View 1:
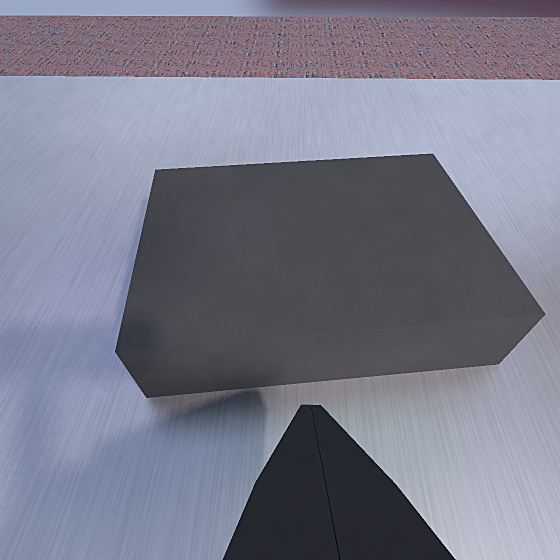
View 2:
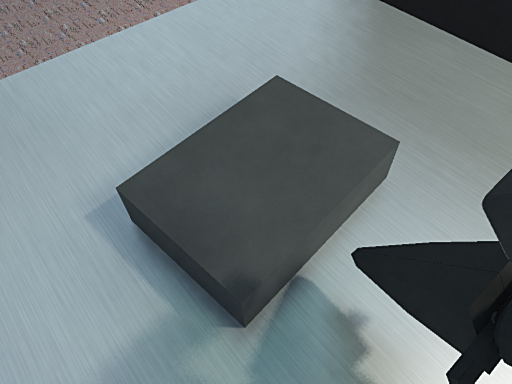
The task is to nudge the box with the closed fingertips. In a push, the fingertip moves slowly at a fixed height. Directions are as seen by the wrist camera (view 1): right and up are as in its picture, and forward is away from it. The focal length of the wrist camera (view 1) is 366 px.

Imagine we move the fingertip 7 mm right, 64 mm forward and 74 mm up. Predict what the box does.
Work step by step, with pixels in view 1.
The push goes from [310, 415] to [313, 238].
In view 1, it goes mostly up.
The center of mass is at [310, 257]. Projected to the push's height, it's at [312, 234].
The push's line passes through the center of mass.
Pushing up, through the center of mass, slides it with almost no turn.
Answer: It slides along with almost no turn.
